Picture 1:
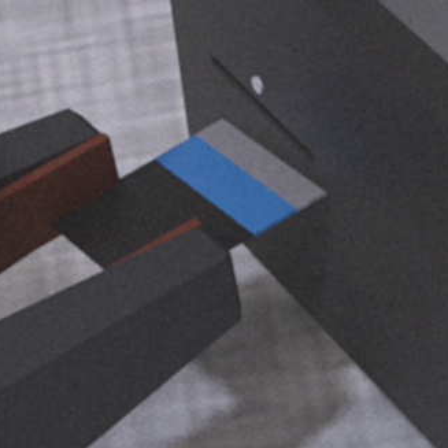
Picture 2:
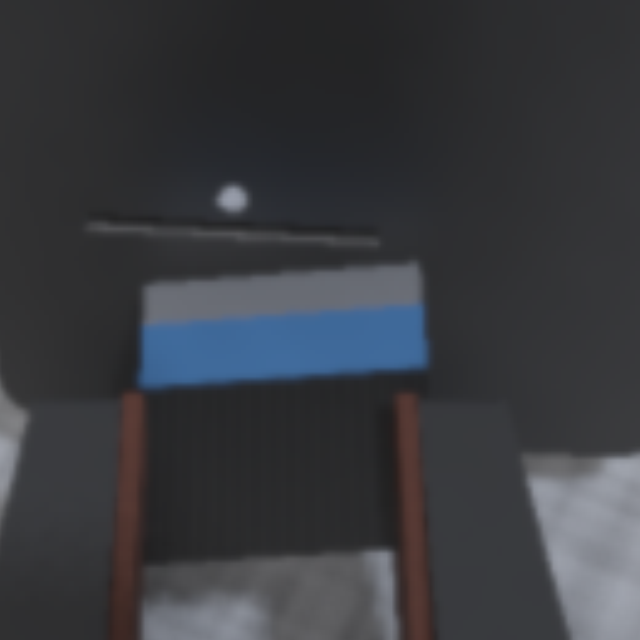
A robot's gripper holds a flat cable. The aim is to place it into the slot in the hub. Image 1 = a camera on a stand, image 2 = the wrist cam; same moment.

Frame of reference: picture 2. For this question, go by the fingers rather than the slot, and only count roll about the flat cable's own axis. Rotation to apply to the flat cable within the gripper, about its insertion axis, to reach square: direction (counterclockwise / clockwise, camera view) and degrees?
clockwise, 7.6°

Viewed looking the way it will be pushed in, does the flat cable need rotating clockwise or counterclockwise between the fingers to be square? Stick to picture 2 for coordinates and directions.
clockwise

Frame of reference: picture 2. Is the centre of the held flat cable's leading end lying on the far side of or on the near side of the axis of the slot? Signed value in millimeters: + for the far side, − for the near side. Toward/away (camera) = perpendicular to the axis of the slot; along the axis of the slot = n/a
3.6

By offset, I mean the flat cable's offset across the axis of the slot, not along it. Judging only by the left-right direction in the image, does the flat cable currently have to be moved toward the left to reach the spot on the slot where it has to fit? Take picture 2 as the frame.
Yes

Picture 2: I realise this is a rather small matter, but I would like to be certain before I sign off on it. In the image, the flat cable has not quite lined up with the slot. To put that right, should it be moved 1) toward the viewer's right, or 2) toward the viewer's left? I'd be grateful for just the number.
2

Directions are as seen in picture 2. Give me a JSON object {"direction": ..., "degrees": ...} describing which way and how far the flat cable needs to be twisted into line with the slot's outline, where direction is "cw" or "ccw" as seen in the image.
{"direction": "cw", "degrees": 8.0}

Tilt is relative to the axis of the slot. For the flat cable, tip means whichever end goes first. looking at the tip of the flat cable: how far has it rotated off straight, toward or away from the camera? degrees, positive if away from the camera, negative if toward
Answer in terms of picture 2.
-3.0°

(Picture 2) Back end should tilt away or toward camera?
toward

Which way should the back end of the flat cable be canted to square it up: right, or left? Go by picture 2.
It should be canted left.

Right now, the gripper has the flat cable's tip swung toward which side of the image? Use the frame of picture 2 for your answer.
Left
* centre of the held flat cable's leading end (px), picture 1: (272, 155)
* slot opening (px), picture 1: (261, 108)
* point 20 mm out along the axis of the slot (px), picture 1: (114, 177)
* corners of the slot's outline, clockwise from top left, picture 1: (211, 56), (313, 155), (313, 163), (212, 64)
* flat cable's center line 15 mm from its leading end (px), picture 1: (167, 216)
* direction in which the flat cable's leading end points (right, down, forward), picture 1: [0.83, -0.50, 0.23]
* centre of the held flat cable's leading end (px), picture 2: (281, 276)
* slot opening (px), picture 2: (232, 229)
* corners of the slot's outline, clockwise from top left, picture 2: (87, 216), (377, 232), (376, 242), (88, 226)
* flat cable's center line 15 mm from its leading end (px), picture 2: (283, 432)
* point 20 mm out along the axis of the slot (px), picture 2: (213, 433)
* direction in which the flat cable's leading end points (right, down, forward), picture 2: [-0.01, -0.81, 0.58]
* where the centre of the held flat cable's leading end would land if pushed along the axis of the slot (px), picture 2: (282, 263)
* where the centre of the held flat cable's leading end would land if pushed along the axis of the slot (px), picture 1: (282, 151)

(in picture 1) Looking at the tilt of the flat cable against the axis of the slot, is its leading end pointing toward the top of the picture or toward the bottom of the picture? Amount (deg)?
up, 4.5 degrees
